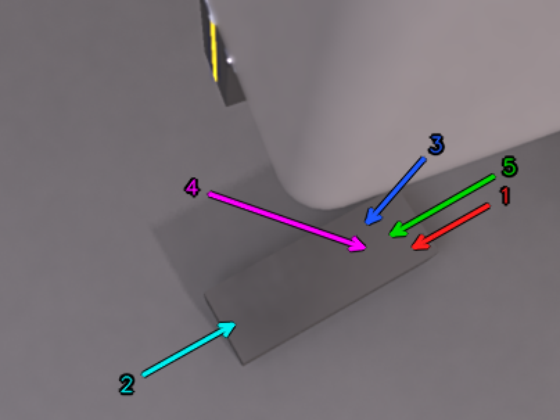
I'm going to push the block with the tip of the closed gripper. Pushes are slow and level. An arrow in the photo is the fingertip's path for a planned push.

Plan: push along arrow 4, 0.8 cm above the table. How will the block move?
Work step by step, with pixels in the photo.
The push goes from (210, 194) to (362, 247).
In the photo, it goes mostly right.
The center of mass is at (319, 276).
The push's line passes above the center of mass.
Pushing right, above the center of mass, turns it clockwise.
Answer: It slides, and turns clockwise by about 20° (seen from above).
